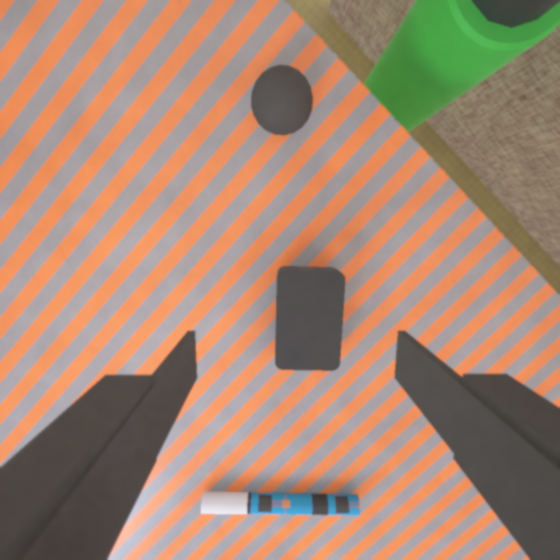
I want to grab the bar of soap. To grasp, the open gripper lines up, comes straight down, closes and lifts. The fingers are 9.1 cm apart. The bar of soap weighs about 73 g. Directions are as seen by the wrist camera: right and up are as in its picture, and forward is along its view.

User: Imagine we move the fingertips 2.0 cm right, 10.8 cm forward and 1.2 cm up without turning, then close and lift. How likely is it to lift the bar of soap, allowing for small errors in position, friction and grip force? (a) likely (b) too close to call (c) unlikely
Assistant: a
